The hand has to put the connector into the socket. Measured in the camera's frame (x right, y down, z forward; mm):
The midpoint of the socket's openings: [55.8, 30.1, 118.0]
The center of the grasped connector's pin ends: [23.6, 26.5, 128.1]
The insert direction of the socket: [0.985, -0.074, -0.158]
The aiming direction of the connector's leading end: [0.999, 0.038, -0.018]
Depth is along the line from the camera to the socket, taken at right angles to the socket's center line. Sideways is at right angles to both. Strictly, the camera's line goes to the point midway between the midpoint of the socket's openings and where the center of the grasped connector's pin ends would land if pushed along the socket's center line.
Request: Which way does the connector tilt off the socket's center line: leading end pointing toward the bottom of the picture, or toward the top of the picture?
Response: Down

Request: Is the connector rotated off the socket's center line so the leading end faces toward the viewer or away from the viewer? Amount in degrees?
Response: 9 degrees away

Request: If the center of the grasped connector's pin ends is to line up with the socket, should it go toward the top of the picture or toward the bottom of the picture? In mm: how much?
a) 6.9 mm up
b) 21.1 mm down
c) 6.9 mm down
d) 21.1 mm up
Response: c

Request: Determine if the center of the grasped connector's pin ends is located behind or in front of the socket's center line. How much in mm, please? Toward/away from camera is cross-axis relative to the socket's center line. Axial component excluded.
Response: 3.5 mm behind
